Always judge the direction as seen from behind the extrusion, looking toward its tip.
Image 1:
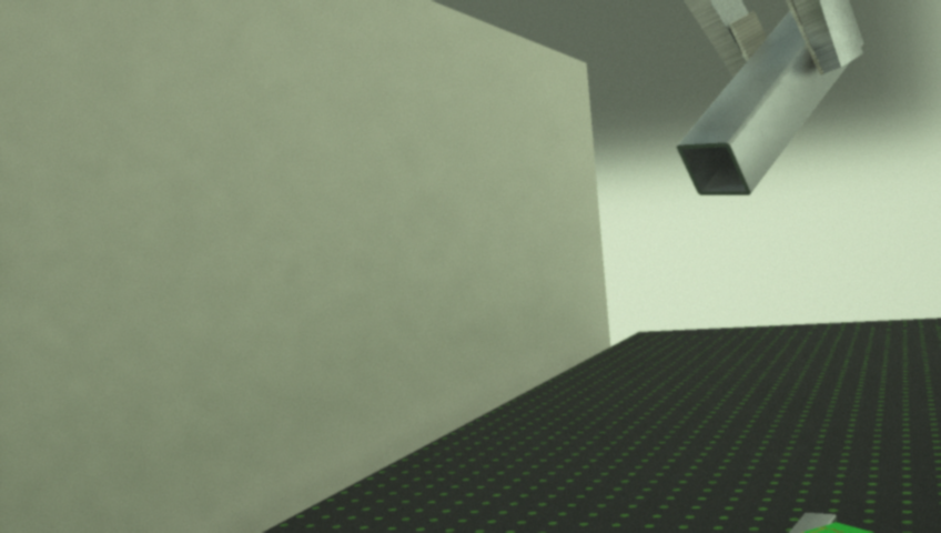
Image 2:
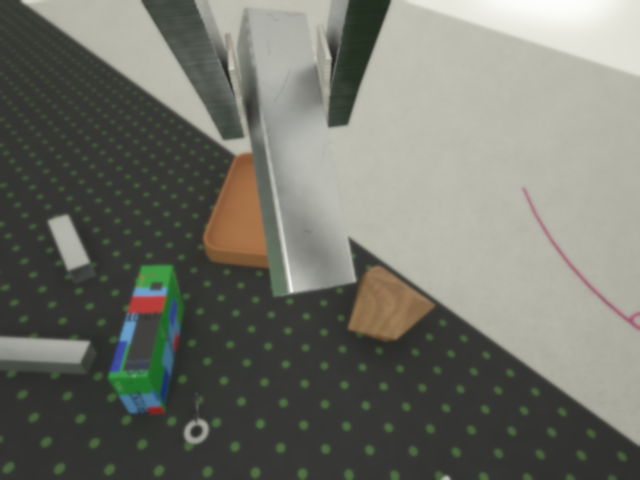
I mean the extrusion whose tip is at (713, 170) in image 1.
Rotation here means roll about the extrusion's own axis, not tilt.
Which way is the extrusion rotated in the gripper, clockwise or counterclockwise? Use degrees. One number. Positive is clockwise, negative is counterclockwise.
-15

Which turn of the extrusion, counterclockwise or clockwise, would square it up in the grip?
clockwise
